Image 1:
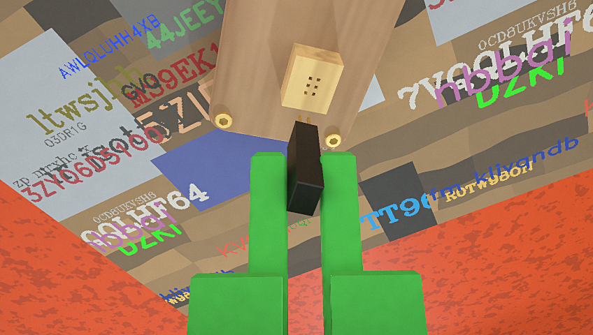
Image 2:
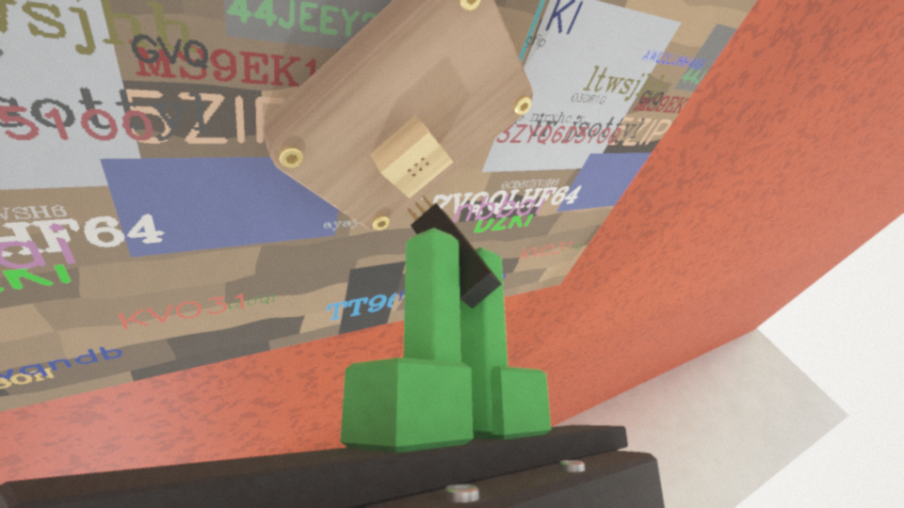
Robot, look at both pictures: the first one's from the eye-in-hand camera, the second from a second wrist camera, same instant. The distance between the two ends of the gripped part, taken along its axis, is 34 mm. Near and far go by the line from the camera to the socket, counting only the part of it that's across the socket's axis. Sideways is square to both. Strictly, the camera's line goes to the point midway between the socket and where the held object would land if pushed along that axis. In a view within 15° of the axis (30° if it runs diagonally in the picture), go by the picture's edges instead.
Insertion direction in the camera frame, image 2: [-0.44, -0.70, 0.56]
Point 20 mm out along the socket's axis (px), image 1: x=320, y=122
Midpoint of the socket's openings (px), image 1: x=312, y=86
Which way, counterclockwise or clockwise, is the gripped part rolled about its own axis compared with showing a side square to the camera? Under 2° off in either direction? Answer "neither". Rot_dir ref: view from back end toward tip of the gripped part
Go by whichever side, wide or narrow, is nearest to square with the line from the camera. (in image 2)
Counterclockwise
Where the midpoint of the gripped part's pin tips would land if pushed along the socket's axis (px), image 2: x=398, y=172
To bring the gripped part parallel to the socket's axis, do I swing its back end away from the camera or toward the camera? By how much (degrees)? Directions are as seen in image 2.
Away, 6°
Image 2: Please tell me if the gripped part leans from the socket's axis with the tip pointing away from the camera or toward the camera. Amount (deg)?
Away, 6°
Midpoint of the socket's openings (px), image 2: x=418, y=167
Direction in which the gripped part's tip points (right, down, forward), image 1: [-0.02, -0.56, 0.83]
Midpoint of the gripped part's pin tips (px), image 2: x=418, y=205
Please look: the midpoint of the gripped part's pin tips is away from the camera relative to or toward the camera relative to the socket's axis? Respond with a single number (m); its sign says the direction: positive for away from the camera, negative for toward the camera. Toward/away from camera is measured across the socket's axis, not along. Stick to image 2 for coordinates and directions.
-0.0024
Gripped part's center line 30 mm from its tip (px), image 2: x=473, y=280
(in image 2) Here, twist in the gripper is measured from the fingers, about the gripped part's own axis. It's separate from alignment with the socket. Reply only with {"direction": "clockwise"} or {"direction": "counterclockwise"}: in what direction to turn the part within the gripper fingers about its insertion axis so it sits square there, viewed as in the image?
{"direction": "counterclockwise"}
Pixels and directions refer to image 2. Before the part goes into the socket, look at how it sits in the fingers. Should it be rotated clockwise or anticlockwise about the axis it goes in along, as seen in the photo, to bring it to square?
It should be rotated anticlockwise.
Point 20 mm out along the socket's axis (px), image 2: x=448, y=211
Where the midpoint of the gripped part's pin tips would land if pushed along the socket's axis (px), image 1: x=297, y=98
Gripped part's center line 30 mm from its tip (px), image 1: x=304, y=189
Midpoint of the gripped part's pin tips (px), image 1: x=301, y=124
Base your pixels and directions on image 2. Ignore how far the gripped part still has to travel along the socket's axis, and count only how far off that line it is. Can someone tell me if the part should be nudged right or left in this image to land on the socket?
It should be nudged right.
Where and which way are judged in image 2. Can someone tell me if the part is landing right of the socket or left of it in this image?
It's landing left of it.
